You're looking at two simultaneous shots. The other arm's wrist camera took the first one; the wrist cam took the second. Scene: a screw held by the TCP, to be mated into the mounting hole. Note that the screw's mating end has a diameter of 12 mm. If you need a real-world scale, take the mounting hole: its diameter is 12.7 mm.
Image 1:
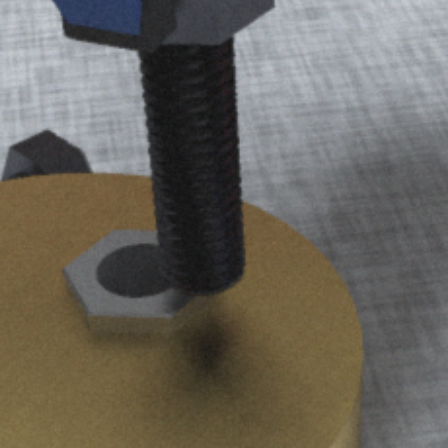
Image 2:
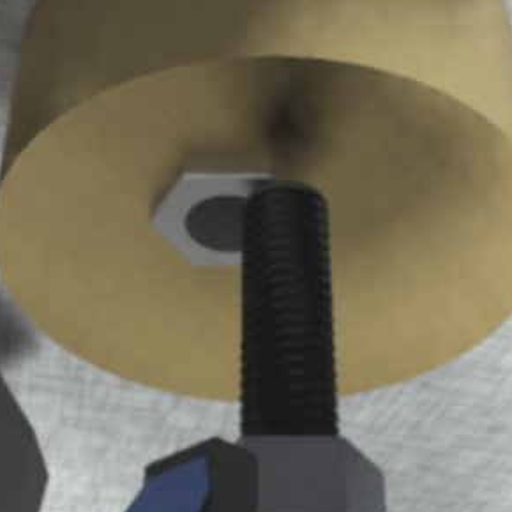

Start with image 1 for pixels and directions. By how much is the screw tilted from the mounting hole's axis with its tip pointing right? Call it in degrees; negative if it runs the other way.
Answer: 0
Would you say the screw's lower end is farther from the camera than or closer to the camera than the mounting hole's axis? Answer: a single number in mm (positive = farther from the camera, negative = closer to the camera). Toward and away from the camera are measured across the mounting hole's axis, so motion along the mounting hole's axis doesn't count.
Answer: -5.2
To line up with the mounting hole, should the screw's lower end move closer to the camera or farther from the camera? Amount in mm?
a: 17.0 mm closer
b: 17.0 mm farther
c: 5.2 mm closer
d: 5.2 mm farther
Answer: d
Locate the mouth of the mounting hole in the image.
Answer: (140, 269)
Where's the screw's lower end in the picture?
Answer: (203, 271)
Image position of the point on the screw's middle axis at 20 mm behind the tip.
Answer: (193, 146)
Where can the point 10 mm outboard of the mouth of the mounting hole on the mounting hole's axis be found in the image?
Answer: (133, 211)
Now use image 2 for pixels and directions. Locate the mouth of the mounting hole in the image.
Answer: (229, 224)
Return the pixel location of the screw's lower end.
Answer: (284, 208)
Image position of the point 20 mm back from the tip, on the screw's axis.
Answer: (287, 333)
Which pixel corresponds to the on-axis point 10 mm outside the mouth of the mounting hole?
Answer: (228, 282)
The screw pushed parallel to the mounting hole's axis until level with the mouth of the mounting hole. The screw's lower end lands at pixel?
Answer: (284, 193)
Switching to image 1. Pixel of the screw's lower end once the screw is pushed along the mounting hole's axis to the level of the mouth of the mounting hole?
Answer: (204, 286)
